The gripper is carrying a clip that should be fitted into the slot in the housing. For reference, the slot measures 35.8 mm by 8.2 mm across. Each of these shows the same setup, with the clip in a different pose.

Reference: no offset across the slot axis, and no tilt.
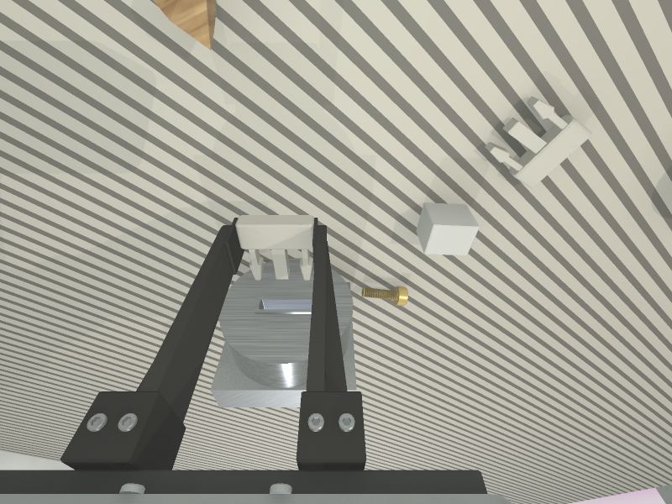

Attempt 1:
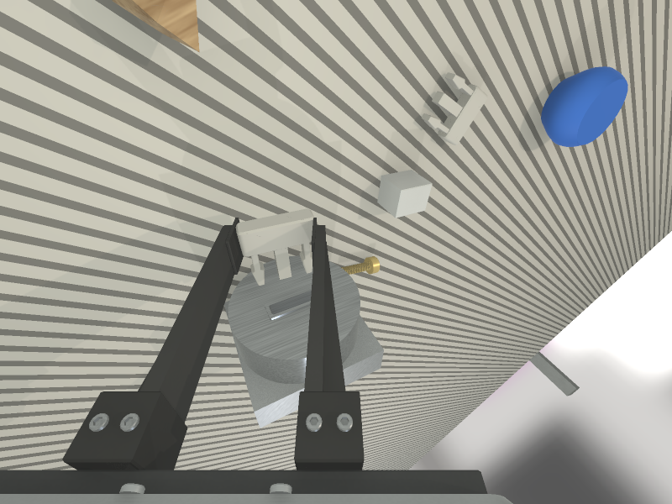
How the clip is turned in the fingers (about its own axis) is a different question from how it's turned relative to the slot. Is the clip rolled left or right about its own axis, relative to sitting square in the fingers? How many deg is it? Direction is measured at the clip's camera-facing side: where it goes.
right, 19 degrees

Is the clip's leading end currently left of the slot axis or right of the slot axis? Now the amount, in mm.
left, 5.7 mm

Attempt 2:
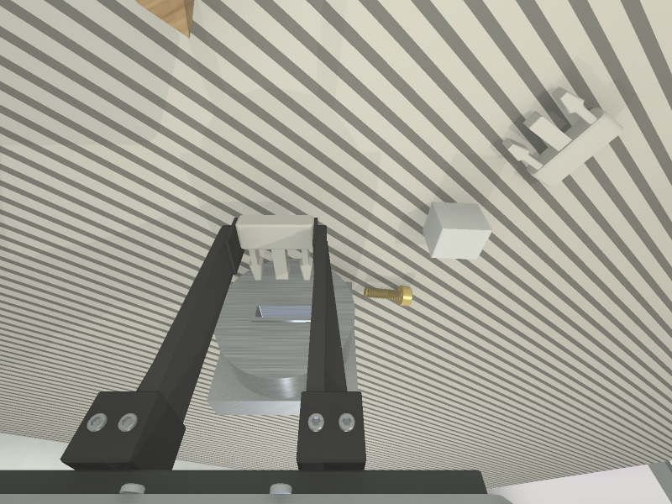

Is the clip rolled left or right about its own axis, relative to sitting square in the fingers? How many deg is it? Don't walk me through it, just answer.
0 degrees

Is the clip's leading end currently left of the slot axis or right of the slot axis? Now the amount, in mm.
right, 2.4 mm

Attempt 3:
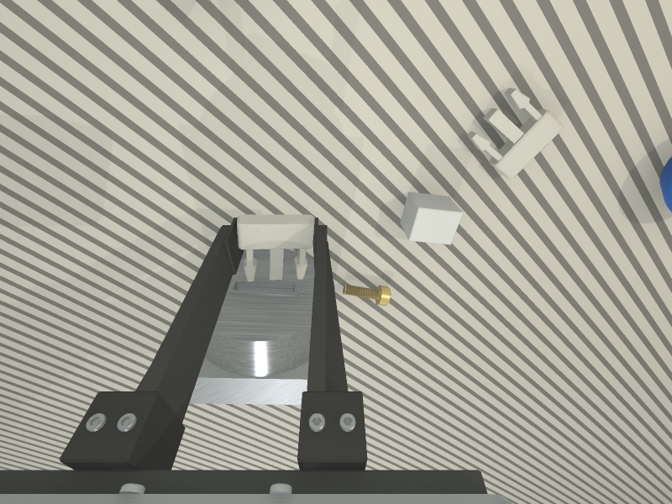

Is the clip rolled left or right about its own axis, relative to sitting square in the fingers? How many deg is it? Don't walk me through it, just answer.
right, 11 degrees

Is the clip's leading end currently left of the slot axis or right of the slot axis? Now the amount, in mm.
right, 6.3 mm

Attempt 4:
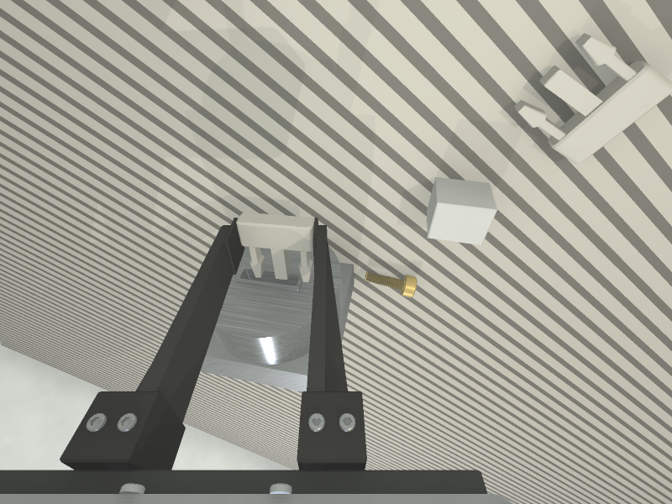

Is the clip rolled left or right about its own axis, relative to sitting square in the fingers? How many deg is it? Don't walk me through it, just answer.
left, 7 degrees

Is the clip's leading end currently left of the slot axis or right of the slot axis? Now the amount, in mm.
right, 7.9 mm

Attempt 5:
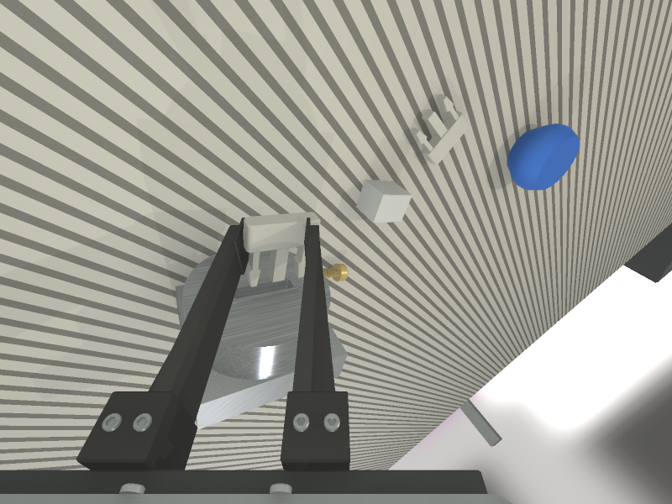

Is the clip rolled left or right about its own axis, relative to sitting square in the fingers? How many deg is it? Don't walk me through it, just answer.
right, 29 degrees

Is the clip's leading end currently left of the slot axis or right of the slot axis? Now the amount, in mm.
right, 6.3 mm

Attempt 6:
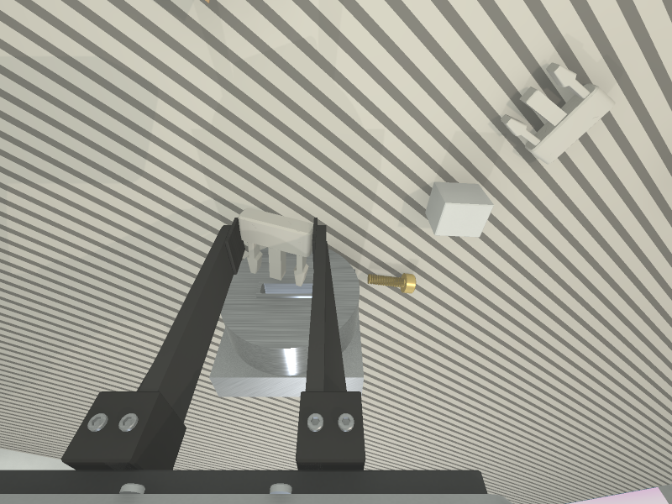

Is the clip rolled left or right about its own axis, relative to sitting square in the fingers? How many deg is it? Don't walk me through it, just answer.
left, 16 degrees

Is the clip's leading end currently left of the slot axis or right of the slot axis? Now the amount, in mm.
left, 6.2 mm

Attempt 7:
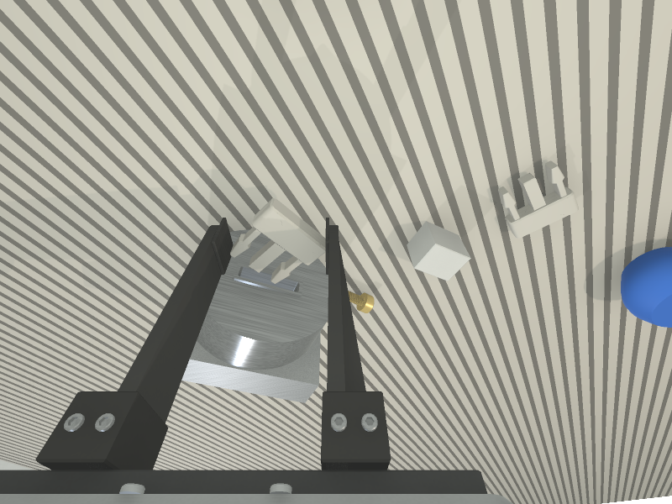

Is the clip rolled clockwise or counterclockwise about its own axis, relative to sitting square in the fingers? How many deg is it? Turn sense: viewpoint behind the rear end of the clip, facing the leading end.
counterclockwise, 1 degree

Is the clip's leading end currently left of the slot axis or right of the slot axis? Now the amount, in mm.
left, 10.9 mm
